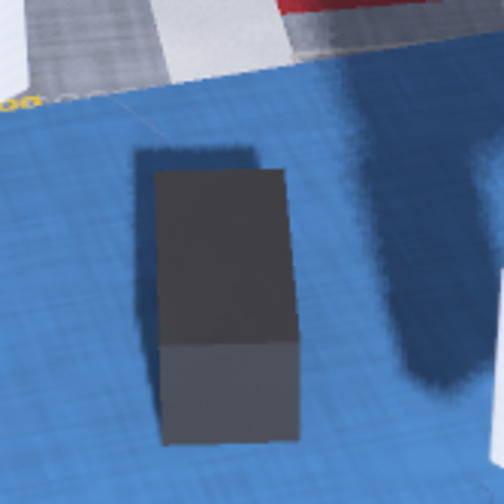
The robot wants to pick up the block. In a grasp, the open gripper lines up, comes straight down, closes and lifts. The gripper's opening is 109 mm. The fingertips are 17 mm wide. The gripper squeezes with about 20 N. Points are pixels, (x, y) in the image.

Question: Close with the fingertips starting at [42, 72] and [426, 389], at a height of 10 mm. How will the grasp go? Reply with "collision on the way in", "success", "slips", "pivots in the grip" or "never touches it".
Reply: slips
